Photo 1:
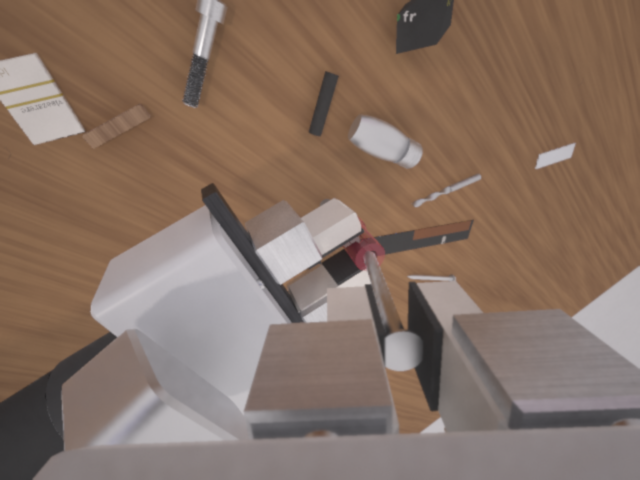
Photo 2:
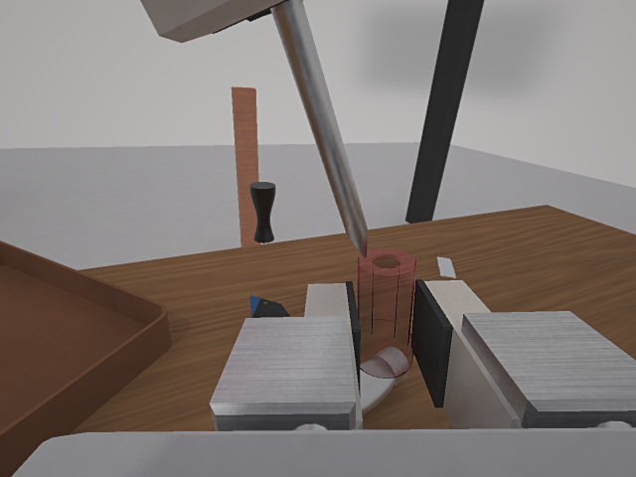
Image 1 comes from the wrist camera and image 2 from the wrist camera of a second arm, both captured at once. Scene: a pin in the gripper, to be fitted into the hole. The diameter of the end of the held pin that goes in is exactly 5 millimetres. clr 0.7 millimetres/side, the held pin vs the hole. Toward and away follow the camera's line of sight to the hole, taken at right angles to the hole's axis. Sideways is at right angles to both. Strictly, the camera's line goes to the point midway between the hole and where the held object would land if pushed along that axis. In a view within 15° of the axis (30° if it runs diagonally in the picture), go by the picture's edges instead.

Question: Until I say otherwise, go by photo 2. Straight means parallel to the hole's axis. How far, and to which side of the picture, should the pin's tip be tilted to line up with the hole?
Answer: 13° to the left

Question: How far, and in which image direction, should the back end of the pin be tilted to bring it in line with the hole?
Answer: 13° to the right

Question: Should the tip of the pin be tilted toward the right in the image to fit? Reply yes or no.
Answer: no

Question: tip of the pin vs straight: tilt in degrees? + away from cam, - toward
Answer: +14°

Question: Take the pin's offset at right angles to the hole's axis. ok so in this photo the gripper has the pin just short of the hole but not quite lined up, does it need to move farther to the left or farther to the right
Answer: farther to the right

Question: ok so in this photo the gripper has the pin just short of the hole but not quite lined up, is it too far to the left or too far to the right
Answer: too far to the left

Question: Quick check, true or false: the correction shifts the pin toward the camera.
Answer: False
